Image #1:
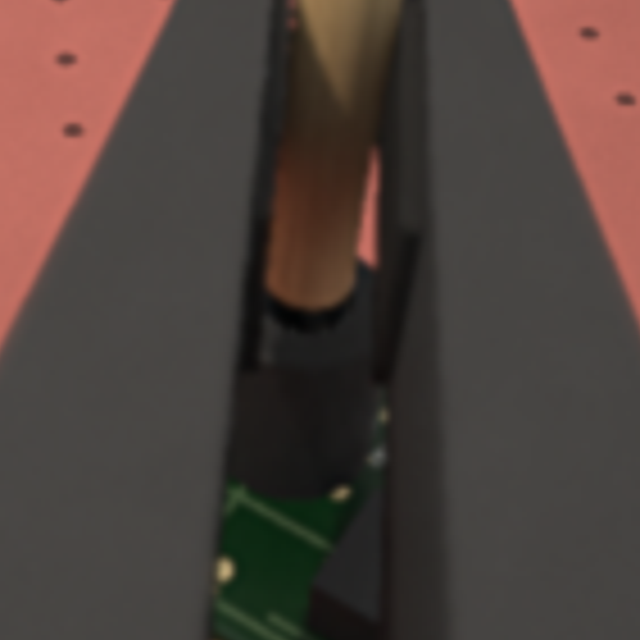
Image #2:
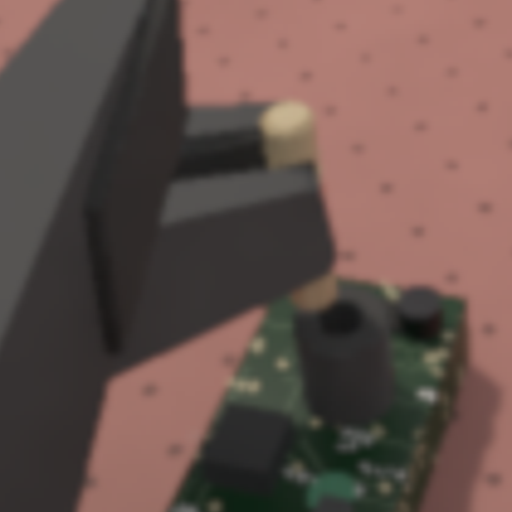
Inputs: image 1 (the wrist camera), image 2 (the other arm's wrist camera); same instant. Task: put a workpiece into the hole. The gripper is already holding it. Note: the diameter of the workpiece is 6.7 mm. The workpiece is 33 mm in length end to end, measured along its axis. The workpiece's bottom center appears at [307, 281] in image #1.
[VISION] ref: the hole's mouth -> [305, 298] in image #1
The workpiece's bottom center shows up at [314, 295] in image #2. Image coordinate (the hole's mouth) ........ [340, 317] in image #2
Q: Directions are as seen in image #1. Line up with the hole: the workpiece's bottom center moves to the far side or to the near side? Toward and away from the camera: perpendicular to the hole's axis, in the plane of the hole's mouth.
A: Far side
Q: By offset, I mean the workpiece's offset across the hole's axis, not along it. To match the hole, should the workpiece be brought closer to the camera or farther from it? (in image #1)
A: Farther
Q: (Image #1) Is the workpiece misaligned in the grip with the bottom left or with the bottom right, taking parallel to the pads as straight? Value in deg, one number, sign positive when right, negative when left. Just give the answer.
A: -1
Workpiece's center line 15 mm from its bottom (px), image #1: [329, 128]
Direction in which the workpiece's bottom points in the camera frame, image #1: [-0.07, 0.77, 0.63]
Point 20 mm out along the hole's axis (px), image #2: [328, 215]
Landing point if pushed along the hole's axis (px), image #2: [317, 320]
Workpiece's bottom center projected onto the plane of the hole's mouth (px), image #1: [301, 329]
